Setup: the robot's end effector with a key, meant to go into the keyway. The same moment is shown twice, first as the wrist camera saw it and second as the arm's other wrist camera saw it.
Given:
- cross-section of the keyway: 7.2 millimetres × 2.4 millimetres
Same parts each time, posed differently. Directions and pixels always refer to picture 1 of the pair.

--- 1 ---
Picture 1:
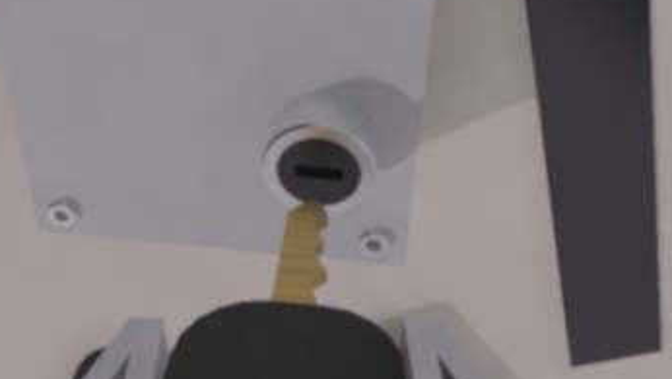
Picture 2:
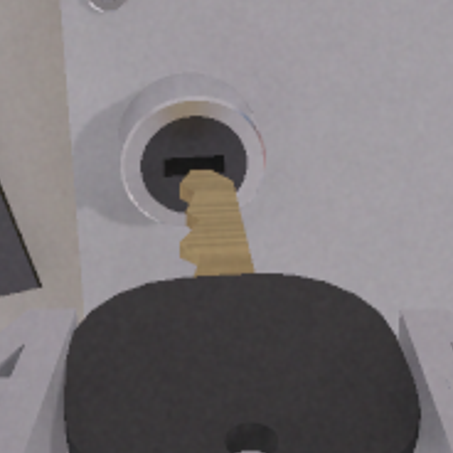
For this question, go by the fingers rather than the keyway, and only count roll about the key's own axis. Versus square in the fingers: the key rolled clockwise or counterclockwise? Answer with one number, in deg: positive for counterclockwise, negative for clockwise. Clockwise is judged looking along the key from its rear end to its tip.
-0.6

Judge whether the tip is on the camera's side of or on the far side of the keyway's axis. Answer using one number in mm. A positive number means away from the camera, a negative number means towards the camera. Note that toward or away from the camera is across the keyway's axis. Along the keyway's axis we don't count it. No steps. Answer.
1.4
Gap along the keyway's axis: 6.2 mm

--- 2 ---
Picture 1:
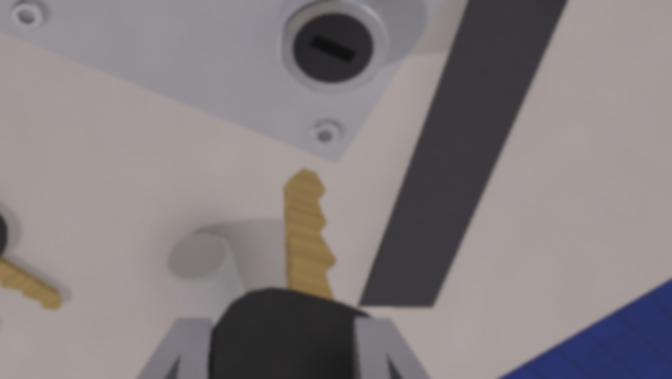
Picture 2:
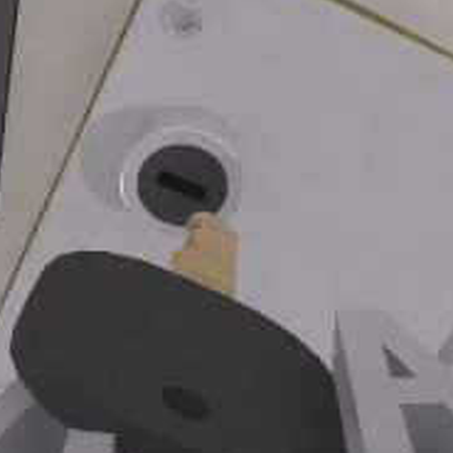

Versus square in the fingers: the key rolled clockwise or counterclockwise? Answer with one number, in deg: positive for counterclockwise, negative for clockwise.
-25.4

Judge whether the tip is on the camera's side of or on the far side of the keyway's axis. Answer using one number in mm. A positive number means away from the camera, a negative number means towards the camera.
6.3
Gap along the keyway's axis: 23.1 mm

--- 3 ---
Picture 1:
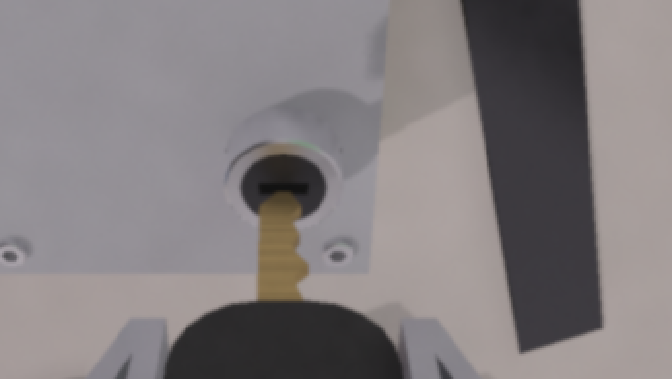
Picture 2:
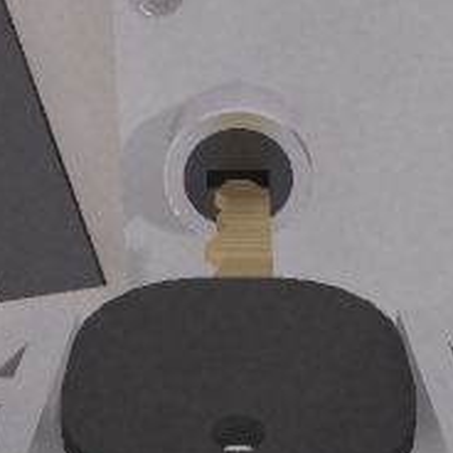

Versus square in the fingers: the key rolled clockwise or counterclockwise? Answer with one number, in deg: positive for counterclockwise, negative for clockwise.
0.0

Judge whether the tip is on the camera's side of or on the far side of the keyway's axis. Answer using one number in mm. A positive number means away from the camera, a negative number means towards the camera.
0.0
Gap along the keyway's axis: 2.1 mm

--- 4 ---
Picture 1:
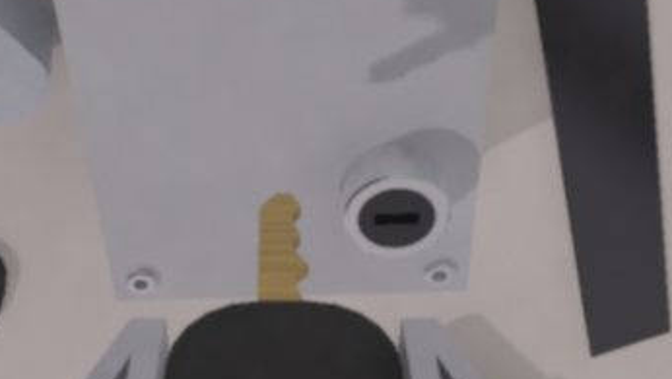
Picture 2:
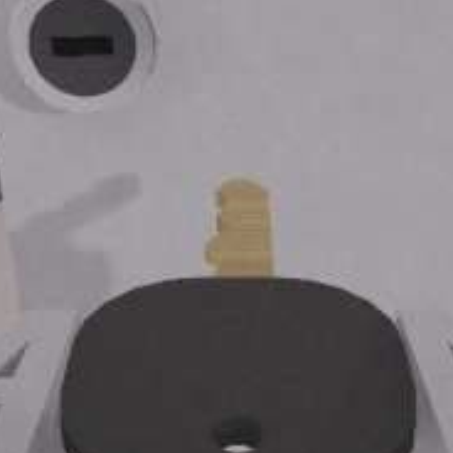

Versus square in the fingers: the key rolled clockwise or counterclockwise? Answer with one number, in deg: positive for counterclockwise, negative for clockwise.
0.0

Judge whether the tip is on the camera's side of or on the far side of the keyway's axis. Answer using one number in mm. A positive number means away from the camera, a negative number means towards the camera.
-14.7
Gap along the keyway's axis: 10.7 mm
